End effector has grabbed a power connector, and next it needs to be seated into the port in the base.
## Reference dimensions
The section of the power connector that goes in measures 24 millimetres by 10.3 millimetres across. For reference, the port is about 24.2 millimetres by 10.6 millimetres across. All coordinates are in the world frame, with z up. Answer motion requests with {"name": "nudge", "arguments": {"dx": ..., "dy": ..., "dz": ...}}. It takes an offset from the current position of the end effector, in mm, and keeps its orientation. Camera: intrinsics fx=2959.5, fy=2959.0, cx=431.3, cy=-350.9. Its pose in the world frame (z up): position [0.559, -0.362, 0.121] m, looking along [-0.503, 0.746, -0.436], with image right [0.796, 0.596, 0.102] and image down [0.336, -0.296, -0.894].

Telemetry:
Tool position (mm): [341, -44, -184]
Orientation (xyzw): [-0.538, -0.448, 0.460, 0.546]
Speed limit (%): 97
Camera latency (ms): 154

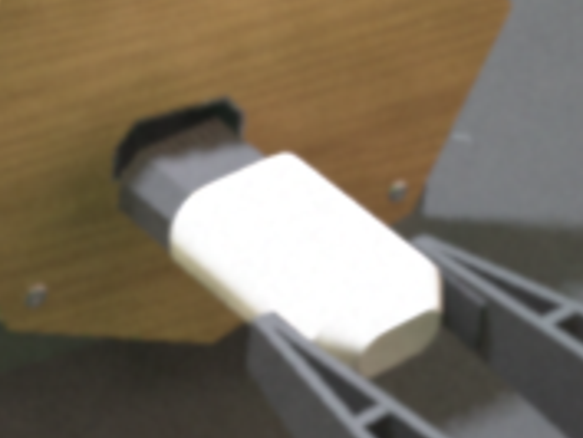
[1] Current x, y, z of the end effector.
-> [341, -44, -184]
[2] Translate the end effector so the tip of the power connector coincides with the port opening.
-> {"name": "nudge", "arguments": {"dx": -4, "dy": 6, "dz": 0}}
